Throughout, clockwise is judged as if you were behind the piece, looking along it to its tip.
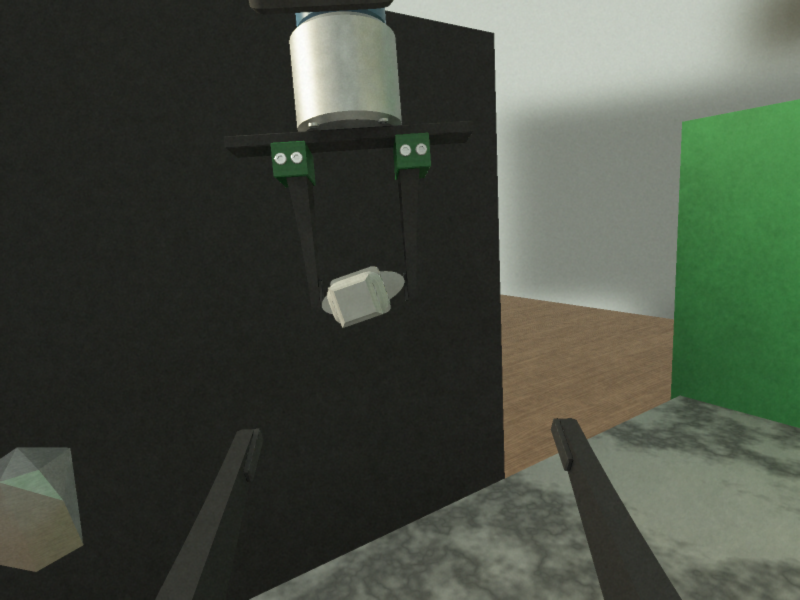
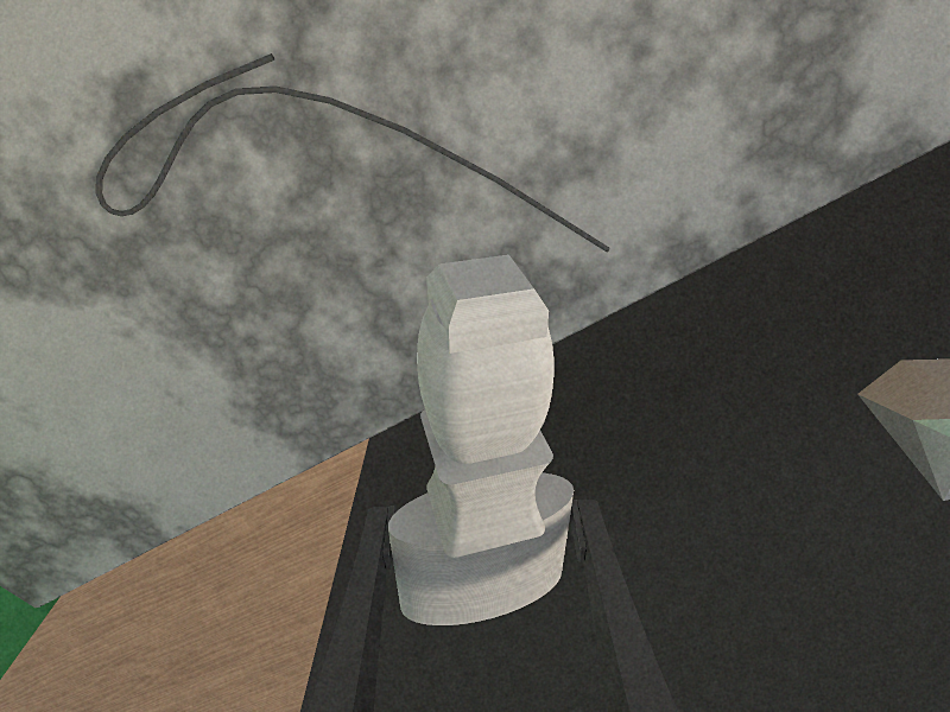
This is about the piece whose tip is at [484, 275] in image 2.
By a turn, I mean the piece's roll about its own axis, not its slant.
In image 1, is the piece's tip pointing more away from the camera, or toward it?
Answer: toward
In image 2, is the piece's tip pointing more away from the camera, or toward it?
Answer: toward
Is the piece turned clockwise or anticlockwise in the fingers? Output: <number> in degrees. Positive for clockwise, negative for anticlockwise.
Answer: 15
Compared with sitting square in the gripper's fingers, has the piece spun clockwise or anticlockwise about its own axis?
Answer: clockwise
